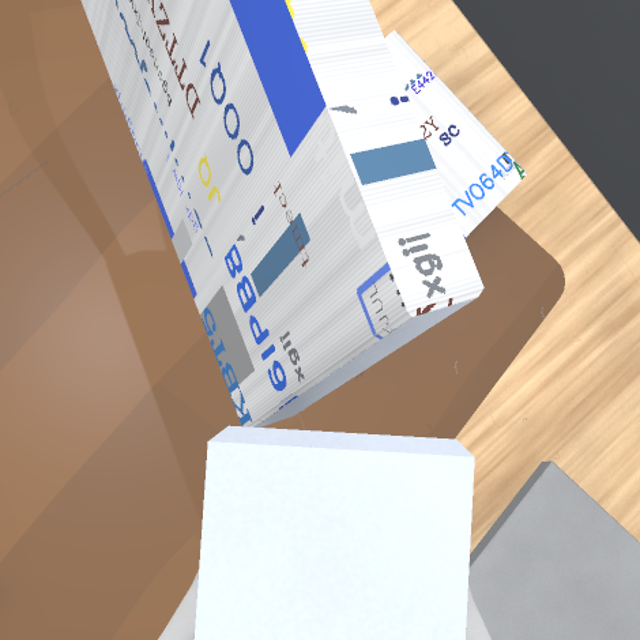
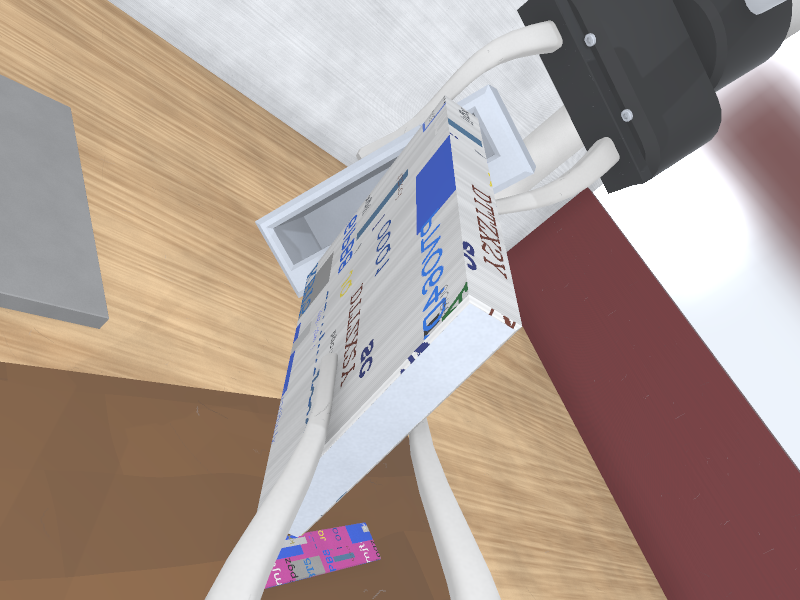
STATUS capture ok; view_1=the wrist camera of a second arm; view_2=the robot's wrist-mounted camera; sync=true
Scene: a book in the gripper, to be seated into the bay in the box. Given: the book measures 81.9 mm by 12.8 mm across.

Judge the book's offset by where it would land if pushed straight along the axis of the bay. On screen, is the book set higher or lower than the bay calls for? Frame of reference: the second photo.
lower
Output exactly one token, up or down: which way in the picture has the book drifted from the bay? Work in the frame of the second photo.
down
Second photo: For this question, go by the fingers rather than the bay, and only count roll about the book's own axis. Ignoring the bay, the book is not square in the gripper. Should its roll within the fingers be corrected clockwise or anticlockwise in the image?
Anticlockwise
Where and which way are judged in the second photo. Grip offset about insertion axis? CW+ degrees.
+31°
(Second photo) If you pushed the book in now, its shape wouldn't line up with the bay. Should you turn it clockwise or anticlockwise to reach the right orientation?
Turn it clockwise.
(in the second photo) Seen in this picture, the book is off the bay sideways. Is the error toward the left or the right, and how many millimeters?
Toward the right, 5.7 mm
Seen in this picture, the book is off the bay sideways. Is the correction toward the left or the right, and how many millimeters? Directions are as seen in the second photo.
Toward the left, 5.7 mm
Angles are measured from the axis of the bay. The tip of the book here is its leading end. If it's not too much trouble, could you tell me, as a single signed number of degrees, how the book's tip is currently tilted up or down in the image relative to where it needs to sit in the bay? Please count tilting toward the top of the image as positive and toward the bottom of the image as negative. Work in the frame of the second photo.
+22°
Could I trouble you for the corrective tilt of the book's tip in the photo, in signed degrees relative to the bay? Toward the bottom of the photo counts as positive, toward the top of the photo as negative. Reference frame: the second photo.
+22°
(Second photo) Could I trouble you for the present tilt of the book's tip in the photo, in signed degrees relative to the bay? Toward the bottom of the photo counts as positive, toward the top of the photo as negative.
-22°
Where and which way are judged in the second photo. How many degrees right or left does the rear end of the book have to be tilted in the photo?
11° left.
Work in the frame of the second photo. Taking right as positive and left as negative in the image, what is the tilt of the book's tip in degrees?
-11°
